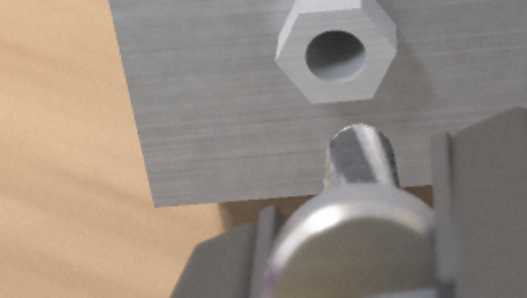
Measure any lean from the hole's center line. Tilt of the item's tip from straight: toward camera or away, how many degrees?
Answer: Away, 24°

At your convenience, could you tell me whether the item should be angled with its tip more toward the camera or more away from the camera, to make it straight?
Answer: Toward

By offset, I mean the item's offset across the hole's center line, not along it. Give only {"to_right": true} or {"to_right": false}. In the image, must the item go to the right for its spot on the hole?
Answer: {"to_right": false}
